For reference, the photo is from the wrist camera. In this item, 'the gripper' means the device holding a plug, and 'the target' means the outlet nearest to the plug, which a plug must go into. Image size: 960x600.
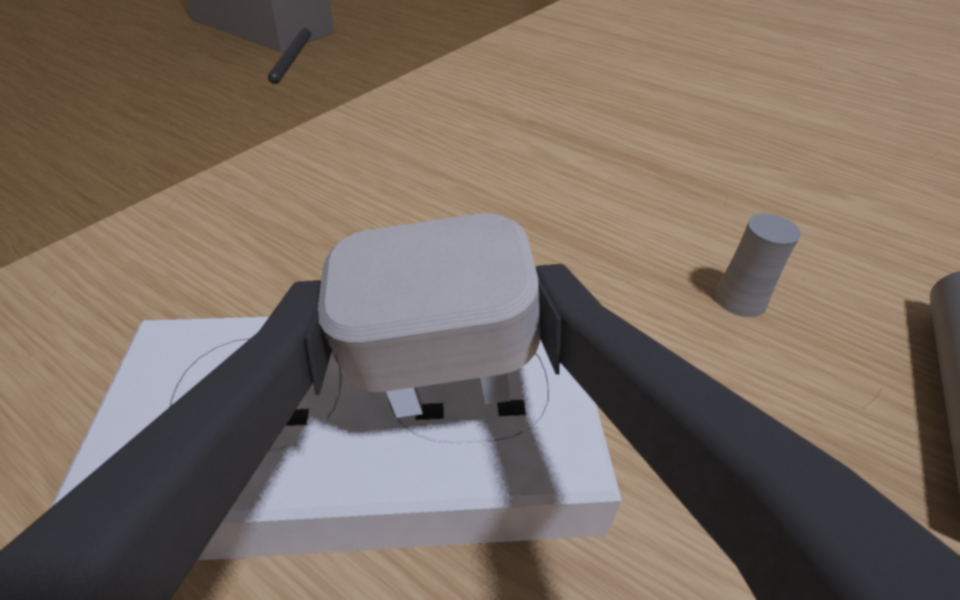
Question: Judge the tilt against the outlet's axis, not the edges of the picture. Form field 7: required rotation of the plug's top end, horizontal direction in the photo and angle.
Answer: Right, 8°

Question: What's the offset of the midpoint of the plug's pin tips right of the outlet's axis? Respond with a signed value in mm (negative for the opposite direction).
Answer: -4.9

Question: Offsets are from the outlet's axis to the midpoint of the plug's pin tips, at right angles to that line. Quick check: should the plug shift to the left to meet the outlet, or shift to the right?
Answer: It should shift to the right.

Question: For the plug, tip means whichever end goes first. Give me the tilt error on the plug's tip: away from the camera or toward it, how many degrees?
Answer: Away from the camera, 4°

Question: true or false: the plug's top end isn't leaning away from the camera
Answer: true

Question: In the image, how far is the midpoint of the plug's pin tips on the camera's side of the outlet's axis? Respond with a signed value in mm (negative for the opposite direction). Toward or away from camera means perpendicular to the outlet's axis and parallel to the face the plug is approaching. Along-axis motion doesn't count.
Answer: 5.4

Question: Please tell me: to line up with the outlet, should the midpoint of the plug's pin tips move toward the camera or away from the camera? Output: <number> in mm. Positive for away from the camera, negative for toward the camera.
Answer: 5.4

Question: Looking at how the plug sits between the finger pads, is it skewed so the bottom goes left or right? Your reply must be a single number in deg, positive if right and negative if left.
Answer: 7

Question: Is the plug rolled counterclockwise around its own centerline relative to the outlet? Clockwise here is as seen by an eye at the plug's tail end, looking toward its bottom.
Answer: Yes

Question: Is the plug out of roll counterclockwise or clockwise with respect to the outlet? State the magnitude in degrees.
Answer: 2° counterclockwise
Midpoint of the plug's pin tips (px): (450, 371)
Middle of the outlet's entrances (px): (468, 381)
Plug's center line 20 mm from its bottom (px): (438, 323)
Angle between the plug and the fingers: 66°
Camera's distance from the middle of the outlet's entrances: 16.2 cm
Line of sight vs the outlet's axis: 38°

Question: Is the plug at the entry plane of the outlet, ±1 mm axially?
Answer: No
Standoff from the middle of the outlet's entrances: 10.9 mm
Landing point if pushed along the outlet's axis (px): (450, 397)
